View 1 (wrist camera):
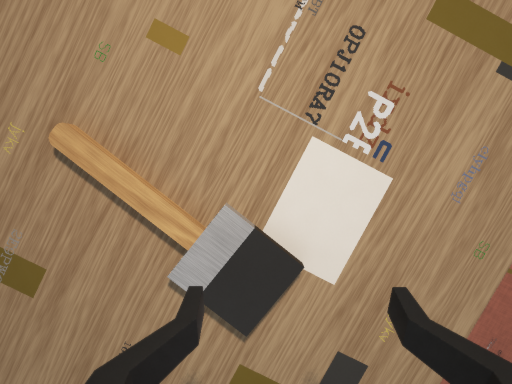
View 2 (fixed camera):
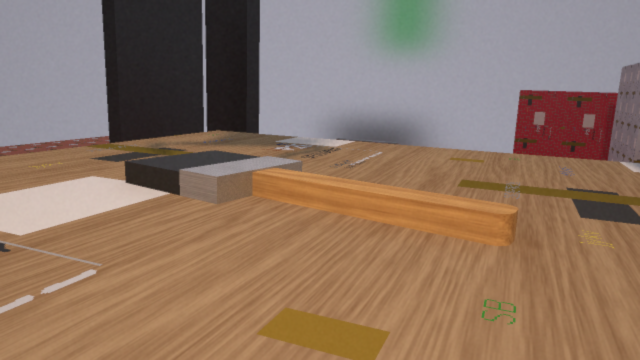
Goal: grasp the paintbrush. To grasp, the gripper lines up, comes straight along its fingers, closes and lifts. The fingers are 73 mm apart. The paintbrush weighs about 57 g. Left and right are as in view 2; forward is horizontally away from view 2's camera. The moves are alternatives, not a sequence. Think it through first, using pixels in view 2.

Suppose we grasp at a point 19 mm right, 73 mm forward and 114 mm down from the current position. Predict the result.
Open fingertips: (161, 153) and (274, 156)
Their height above the table: 9 mm
Way in: clear.
The fingers overlap it by 3 mm from their tips.
They meet a corner or a slope.
That's too steep for friction to hold.
Answer: It slips out as the fingers close.

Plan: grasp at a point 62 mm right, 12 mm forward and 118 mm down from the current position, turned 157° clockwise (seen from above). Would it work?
Open fingertips: (205, 185) and (335, 177)
Their height above the table: 5 mm
Way in: a finger hits the paintbrush at (209, 173).
Answer: No
